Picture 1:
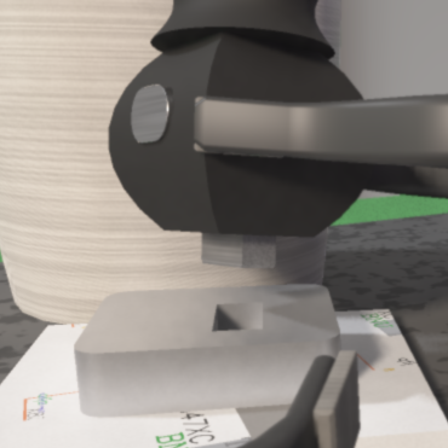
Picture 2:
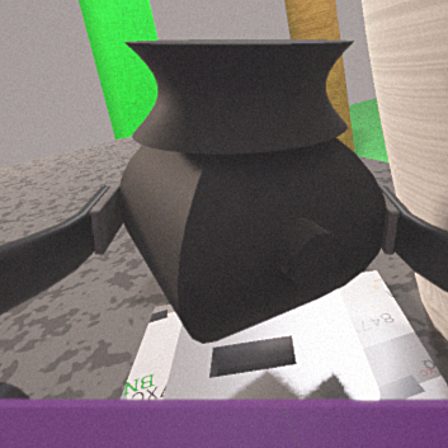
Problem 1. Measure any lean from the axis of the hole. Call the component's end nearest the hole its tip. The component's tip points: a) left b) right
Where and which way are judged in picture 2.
a

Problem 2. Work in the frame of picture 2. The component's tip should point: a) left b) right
b

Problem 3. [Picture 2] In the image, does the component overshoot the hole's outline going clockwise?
No.

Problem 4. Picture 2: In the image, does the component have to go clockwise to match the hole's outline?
Yes.

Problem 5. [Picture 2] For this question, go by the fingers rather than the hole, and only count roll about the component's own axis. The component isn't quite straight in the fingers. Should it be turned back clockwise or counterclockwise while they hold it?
It should be turned back clockwise, 30 degrees.

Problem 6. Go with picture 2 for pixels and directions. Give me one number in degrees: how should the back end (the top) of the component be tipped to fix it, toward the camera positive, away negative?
-6°

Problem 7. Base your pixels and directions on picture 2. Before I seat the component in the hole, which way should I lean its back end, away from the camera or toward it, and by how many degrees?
Away from the camera, by 6 degrees.

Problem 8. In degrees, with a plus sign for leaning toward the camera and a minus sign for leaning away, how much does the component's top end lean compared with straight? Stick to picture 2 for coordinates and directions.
+6°
